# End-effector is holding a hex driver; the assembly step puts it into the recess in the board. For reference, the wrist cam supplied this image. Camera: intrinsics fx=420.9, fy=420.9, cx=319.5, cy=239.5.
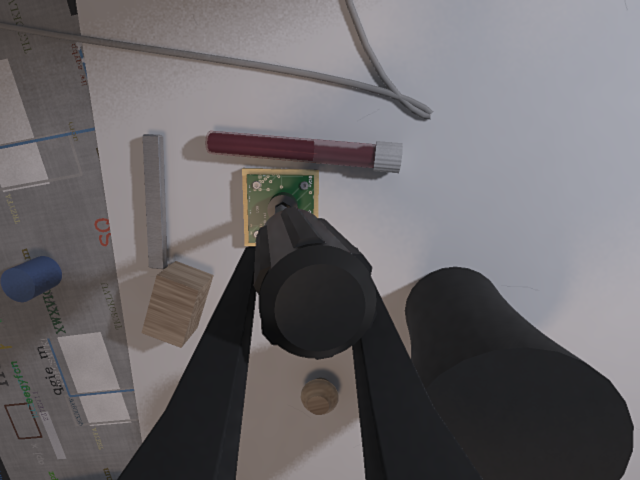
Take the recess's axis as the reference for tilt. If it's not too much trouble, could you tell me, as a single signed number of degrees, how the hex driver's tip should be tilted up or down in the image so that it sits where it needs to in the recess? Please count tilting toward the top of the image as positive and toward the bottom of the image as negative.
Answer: +5°

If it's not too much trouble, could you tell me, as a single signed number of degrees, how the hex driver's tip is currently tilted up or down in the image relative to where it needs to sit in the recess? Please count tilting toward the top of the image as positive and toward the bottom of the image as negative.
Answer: -5°

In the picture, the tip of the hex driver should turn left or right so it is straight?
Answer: right
